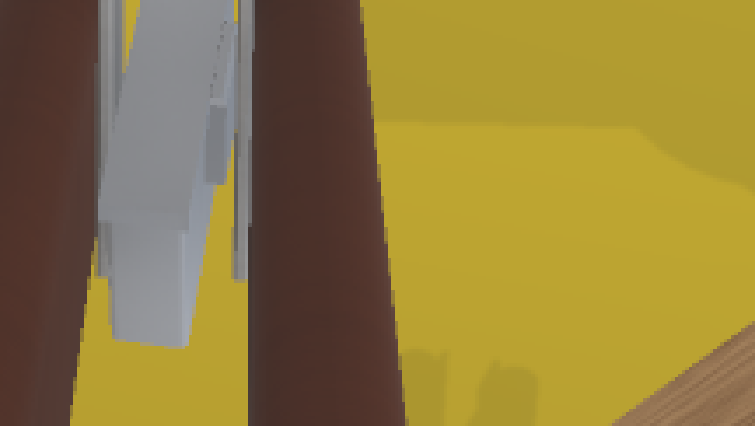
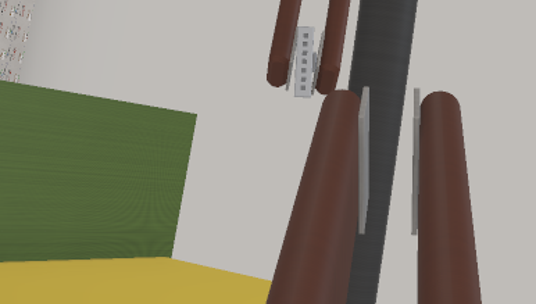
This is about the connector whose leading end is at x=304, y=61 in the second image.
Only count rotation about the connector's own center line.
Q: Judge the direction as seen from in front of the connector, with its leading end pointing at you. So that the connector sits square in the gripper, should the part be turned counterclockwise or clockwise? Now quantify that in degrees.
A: 7 deg clockwise

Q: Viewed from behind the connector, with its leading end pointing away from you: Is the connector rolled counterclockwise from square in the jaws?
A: no
